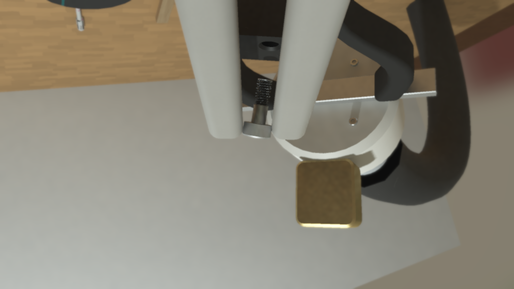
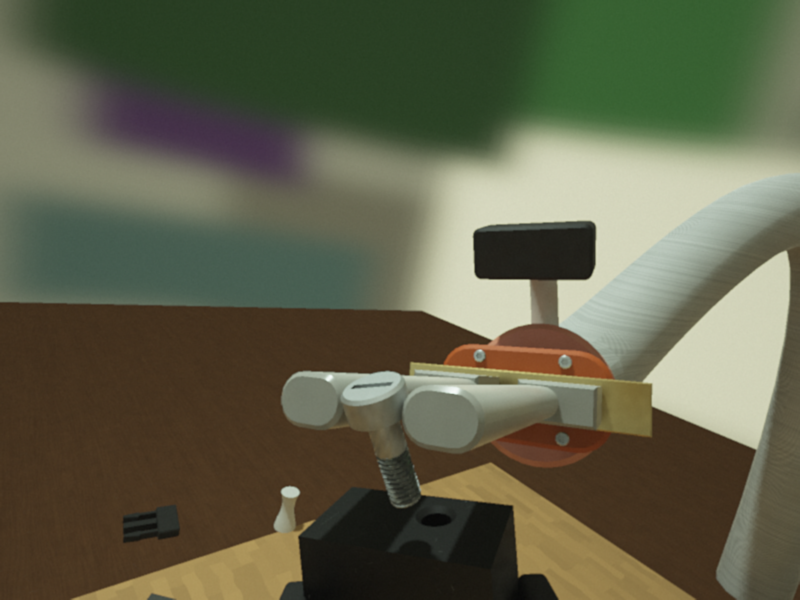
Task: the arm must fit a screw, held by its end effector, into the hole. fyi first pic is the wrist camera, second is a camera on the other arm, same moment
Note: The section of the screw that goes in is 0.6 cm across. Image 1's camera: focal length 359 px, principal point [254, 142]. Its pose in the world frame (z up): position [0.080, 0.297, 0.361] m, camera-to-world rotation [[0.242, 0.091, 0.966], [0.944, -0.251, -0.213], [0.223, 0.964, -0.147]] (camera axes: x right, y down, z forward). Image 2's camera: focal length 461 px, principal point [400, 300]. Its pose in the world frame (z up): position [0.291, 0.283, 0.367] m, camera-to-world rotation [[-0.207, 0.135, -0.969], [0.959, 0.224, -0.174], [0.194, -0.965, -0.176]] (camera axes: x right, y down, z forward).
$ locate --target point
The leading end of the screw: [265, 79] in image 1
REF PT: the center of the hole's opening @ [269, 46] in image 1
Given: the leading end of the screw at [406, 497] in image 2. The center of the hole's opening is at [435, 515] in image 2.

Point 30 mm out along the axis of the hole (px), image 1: [263, 126]
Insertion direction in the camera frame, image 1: [0.09, -0.99, 0.15]
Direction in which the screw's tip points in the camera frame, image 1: [0.16, -0.98, -0.11]
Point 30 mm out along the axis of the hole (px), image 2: [423, 370]
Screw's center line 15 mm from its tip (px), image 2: [384, 425]
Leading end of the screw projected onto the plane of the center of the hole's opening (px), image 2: [410, 545]
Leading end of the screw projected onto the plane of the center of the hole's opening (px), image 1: [267, 57]
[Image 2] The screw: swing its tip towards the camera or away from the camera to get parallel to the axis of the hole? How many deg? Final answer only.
11.3 degrees towards
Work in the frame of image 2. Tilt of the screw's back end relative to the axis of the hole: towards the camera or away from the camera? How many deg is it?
11.3 degrees towards
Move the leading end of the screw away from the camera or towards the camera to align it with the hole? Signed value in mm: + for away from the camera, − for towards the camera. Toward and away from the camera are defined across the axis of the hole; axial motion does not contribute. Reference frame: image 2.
9.8
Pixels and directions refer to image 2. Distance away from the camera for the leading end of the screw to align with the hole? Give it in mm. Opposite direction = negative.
9.8
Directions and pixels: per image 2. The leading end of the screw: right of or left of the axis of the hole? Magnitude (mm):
5.4 mm left
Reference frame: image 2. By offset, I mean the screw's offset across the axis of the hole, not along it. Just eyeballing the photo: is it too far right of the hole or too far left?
It's too far left.
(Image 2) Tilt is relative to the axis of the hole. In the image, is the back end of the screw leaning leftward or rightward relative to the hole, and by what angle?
Leftward, 10.3°
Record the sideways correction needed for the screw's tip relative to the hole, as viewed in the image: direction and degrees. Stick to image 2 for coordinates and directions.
Left, 10.3°
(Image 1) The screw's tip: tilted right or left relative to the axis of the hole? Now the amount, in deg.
4.4 degrees right
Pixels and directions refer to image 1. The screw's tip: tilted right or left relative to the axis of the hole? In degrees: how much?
4.4 degrees right
